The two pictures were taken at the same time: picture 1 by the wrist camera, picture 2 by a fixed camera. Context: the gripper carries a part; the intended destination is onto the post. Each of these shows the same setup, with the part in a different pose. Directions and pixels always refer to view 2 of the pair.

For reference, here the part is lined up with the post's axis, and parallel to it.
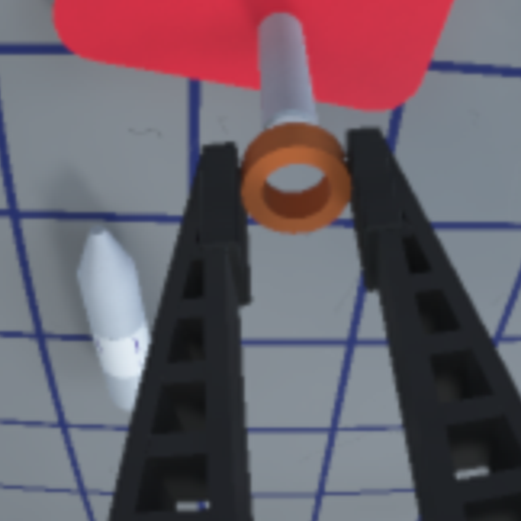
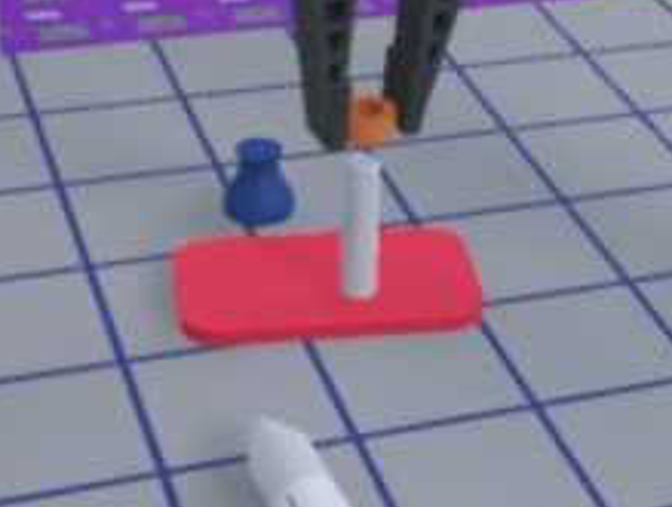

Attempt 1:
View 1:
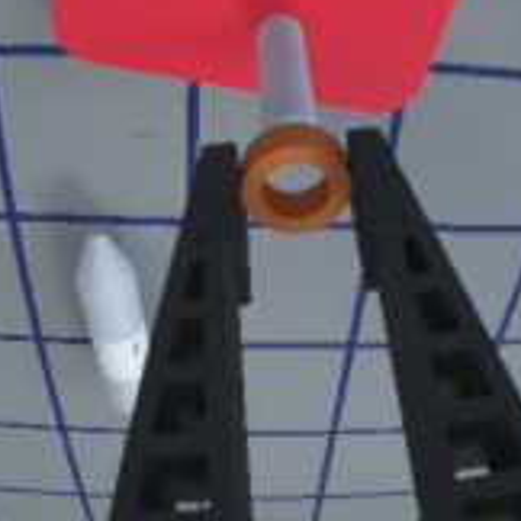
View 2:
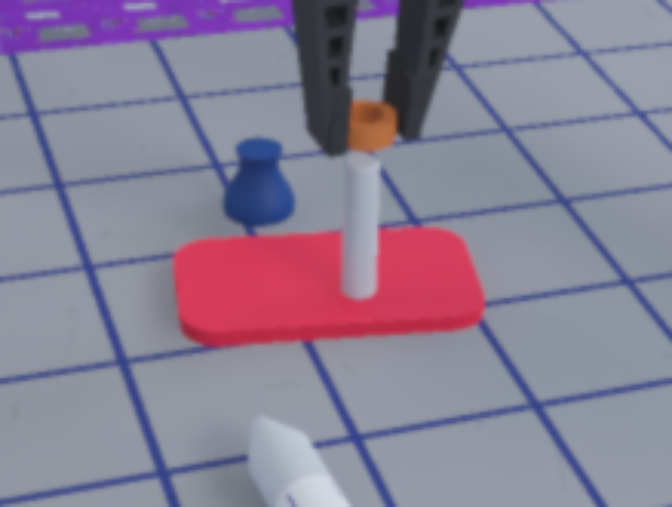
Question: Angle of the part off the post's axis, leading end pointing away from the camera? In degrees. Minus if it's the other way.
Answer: 0
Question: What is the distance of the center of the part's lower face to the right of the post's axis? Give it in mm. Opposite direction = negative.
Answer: 0.2
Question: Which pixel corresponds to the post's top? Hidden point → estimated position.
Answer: [362, 160]
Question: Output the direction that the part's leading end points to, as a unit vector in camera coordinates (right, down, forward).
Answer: [-0.07, 0.88, 0.48]

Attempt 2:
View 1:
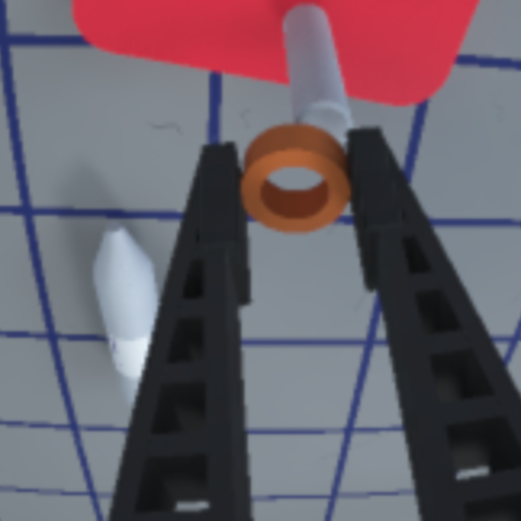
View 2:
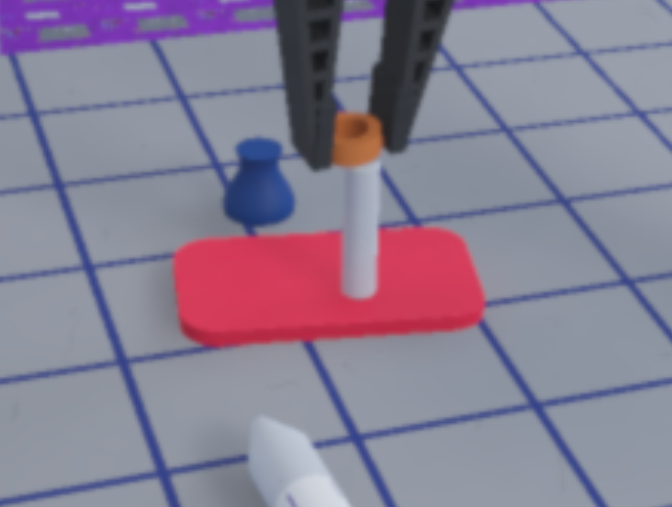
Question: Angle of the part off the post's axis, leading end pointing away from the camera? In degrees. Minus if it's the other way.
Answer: 4
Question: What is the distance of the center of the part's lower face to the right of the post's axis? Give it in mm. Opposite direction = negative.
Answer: -3.9
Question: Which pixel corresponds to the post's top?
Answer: [362, 160]
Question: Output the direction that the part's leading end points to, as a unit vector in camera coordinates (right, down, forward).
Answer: [-0.02, 0.84, 0.55]

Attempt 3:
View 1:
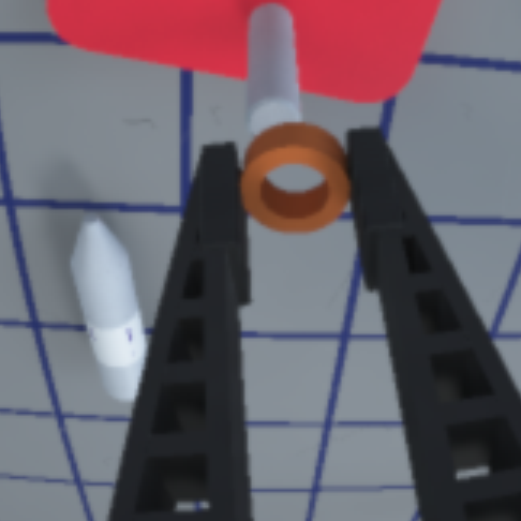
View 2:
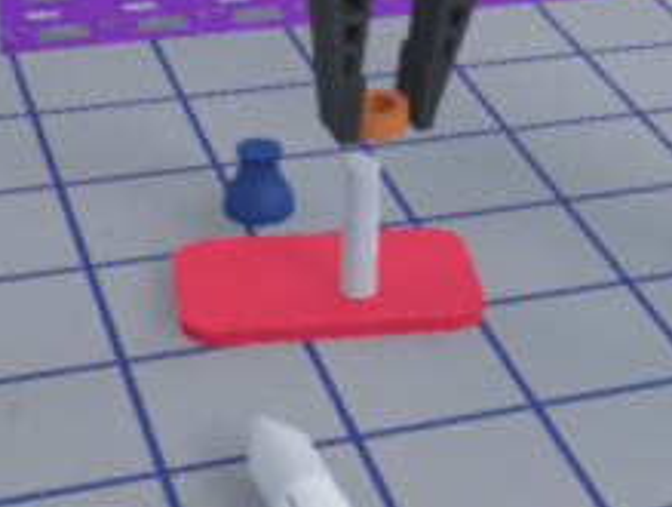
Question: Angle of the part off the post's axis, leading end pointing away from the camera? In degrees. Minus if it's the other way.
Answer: 2
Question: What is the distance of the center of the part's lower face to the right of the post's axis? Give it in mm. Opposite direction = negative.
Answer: 4.1
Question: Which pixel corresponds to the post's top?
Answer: [362, 160]
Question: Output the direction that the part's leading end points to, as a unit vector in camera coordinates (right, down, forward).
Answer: [-0.01, 0.86, 0.51]

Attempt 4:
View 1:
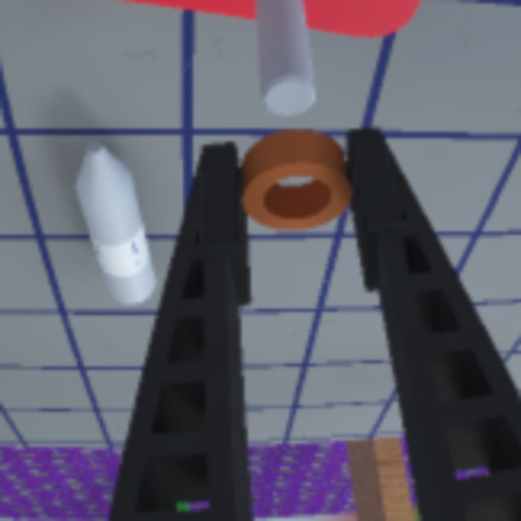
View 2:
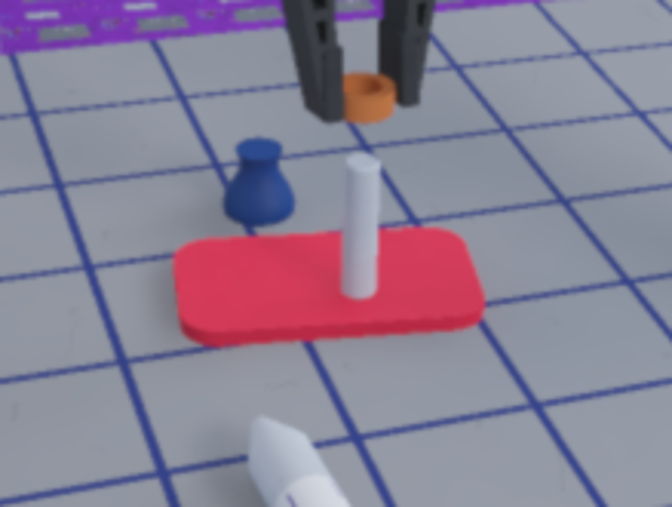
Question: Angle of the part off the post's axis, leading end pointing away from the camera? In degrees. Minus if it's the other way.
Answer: 0
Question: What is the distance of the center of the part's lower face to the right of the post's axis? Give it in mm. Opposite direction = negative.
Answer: -0.5
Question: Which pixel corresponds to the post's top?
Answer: [362, 160]
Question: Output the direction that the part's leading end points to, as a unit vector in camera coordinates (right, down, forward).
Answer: [-0.07, 0.88, 0.48]
